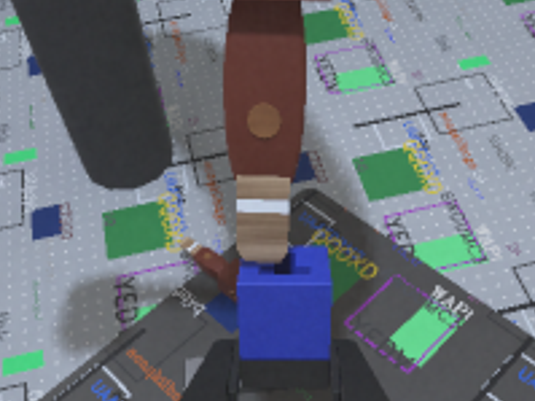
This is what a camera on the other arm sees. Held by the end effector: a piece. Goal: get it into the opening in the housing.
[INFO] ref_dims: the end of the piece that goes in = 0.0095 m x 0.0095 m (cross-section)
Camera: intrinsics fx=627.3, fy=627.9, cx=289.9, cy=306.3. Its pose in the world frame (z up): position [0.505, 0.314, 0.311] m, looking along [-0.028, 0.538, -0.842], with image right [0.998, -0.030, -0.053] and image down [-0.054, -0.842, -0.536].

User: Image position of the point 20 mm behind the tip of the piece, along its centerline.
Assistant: [264, 153]
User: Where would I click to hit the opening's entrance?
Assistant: [284, 263]
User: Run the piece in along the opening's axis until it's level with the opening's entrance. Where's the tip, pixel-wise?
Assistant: [263, 263]
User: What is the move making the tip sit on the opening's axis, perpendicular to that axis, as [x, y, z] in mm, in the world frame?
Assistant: [4.2, 0.0, -0.3]
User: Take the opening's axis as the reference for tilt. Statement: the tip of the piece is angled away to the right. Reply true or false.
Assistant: false
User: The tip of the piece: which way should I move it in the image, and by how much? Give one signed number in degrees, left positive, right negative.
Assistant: -2°
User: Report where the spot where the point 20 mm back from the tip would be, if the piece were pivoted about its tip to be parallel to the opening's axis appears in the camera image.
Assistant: [260, 153]
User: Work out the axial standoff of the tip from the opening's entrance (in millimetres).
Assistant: 1.8
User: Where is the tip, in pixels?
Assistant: [263, 255]
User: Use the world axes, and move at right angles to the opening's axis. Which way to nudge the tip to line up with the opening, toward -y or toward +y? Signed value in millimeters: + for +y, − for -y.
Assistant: 0.0
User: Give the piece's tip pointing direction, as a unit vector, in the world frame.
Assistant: [-0.10, -0.49, -0.87]
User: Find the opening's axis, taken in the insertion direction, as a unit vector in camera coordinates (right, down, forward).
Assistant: [0.00, 0.88, 0.48]
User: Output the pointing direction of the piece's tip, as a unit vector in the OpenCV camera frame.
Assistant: [-0.04, 0.88, 0.47]
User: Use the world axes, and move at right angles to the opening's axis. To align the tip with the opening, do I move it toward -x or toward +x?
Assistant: +x
